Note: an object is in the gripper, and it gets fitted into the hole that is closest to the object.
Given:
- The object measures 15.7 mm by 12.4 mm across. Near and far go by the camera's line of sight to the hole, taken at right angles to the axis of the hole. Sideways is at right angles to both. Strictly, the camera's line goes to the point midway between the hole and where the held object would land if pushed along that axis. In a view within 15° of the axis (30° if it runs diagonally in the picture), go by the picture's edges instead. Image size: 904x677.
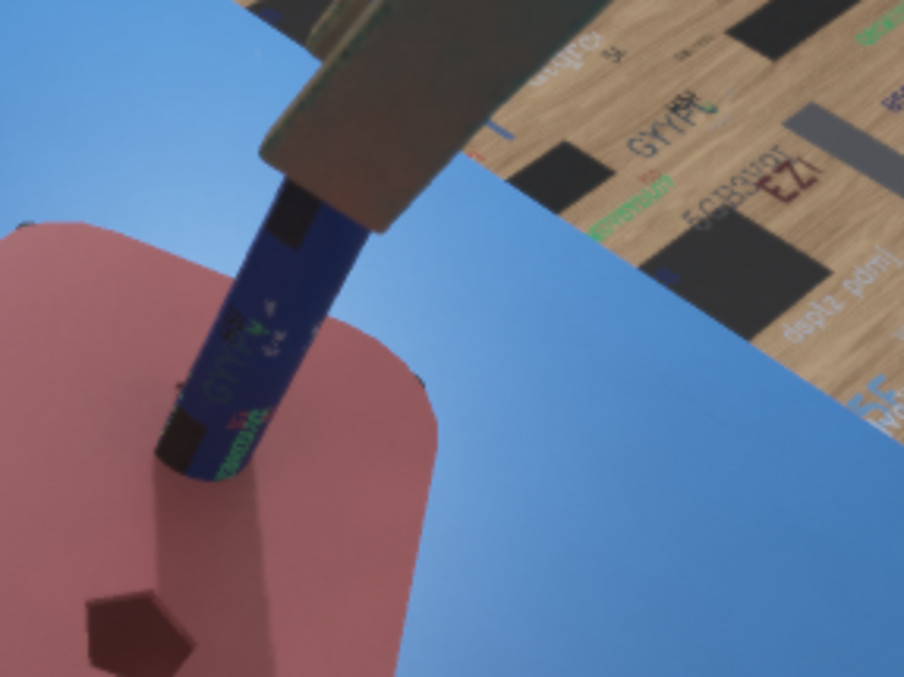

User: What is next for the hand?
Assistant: Turn the object 5 degrees anticlockwise, as seen from its rear end. Move the object 1 mm away from the viewer. Then slide it straight in.
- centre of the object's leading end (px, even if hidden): (196, 435)
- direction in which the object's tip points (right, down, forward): [-0.31, 0.71, 0.63]
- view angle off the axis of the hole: 43 degrees
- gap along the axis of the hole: 0 mm
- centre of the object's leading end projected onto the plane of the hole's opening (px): (196, 436)
